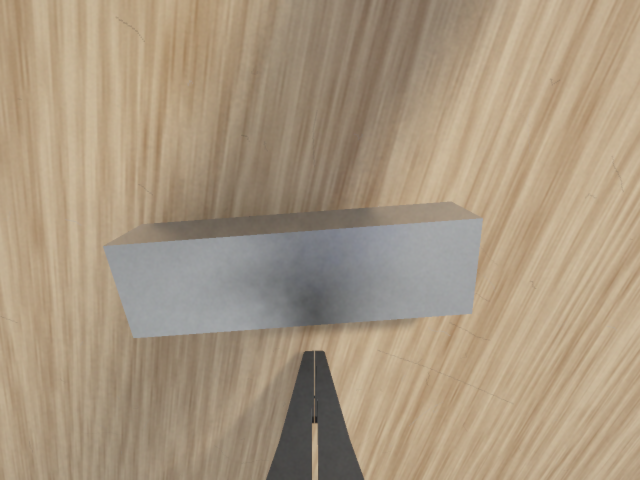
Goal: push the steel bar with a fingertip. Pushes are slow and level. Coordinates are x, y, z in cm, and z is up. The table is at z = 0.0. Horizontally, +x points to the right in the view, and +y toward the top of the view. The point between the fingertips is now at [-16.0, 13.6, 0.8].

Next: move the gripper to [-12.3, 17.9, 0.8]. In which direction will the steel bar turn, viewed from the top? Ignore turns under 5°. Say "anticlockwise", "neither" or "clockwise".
anticlockwise

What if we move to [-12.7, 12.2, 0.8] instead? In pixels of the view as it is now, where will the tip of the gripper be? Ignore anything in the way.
[381, 375]

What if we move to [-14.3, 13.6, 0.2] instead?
[348, 344]

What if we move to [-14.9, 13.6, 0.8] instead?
[336, 353]
